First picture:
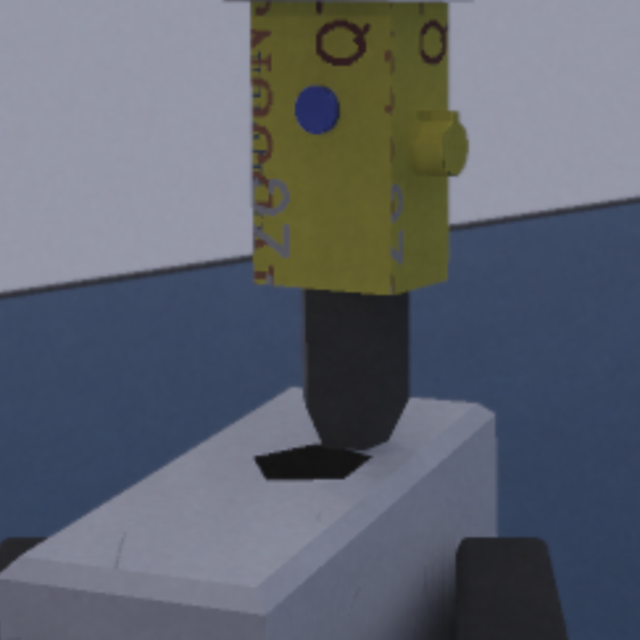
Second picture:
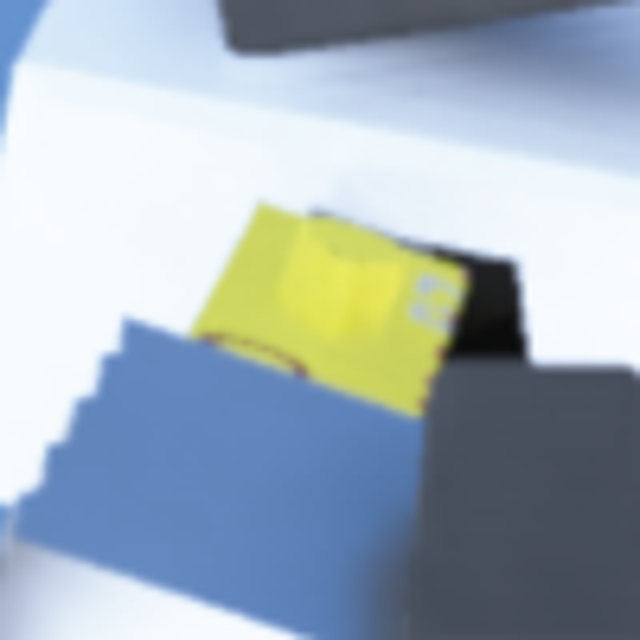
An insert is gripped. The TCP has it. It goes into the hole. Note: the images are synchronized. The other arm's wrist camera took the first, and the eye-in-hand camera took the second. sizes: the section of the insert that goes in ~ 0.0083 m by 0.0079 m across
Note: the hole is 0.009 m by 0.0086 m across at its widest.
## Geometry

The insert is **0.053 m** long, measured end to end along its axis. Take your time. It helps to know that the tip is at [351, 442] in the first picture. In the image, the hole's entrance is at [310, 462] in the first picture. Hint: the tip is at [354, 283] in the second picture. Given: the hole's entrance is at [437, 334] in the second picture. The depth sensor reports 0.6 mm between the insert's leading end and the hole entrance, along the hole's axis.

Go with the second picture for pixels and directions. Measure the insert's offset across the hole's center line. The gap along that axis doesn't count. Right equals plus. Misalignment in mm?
-4 mm

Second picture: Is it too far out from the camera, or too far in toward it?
Too far in toward the camera, 2 mm.

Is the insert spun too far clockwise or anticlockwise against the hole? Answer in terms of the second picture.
clockwise

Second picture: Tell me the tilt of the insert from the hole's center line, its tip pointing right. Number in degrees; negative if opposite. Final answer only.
4.1

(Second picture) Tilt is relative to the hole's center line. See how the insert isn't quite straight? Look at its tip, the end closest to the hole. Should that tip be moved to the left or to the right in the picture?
Left

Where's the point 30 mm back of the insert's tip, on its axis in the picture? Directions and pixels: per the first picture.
[350, 38]

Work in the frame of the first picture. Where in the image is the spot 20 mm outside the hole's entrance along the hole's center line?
[301, 193]

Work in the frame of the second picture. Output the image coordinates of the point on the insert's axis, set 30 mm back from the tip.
[248, 531]

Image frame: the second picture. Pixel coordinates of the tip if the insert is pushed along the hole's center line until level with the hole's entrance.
[354, 279]

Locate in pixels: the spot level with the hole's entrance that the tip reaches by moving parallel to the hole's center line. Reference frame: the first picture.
[352, 449]

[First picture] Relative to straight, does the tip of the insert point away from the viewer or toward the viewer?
toward

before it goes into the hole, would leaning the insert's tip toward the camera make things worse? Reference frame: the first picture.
yes
